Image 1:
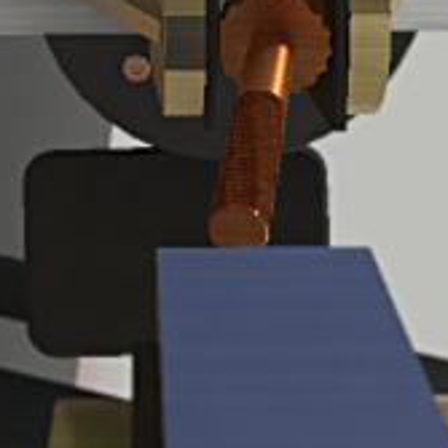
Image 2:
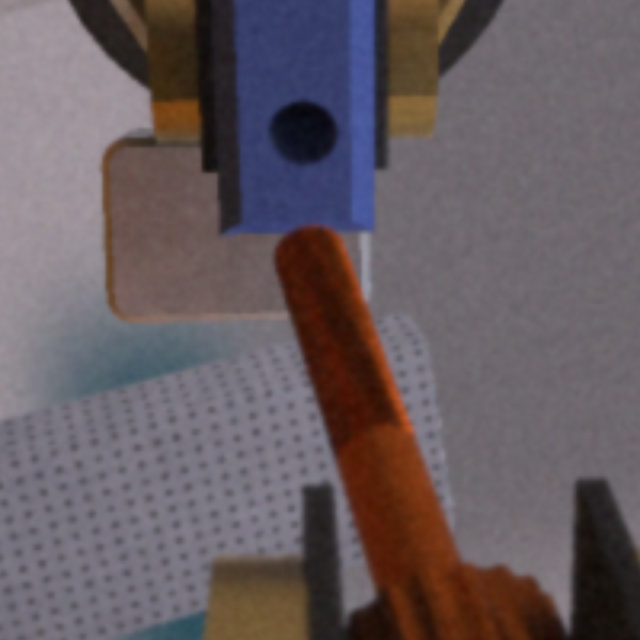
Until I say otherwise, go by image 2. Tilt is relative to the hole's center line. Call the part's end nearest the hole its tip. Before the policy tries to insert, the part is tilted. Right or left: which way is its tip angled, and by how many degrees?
Left, 10.3 degrees

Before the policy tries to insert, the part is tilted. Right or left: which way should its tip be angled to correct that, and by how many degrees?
Right, 10.3 degrees

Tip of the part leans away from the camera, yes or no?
No

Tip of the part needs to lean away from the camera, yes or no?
Yes
